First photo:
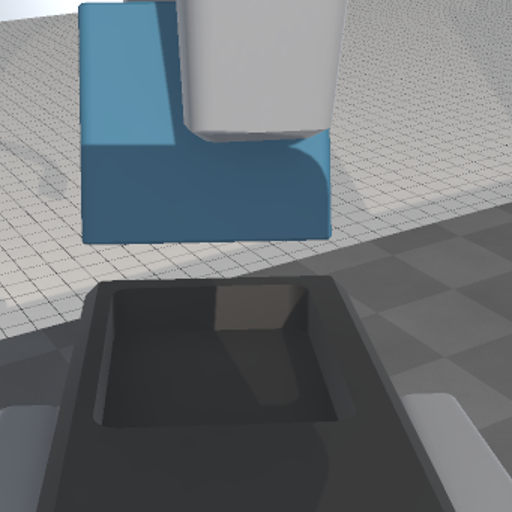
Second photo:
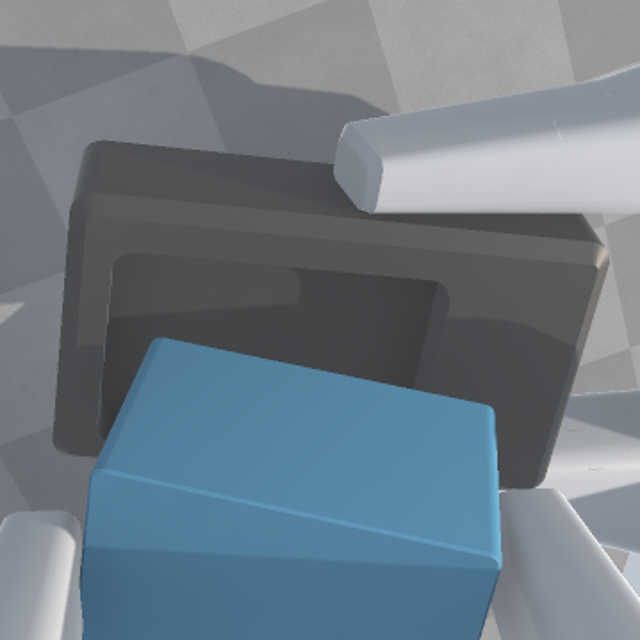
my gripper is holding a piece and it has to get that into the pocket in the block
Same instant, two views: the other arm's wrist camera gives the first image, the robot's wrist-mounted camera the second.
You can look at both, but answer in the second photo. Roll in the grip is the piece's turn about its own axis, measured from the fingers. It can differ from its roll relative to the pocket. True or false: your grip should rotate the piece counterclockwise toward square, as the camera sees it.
True
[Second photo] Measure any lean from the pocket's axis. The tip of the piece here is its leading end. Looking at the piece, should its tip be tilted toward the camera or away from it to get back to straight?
toward
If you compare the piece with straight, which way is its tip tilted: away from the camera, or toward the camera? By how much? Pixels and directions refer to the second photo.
Away from the camera, 3 degrees
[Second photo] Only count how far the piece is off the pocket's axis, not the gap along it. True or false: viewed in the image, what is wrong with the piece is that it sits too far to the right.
True
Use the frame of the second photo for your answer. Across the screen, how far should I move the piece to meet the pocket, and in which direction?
2.5 mm to the left
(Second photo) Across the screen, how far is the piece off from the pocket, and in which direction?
2.5 mm to the right
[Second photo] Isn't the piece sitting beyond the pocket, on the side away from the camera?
Yes
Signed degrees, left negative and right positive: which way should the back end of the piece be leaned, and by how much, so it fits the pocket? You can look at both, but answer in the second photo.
+12°
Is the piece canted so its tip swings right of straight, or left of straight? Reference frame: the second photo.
Right
